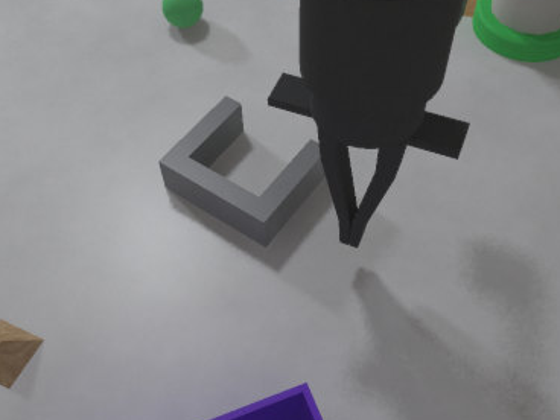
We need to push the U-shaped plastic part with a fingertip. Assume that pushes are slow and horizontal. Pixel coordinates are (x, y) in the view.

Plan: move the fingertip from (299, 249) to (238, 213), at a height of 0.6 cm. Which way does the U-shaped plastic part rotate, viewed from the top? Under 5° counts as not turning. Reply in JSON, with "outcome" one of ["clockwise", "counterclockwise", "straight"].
{"outcome": "clockwise"}
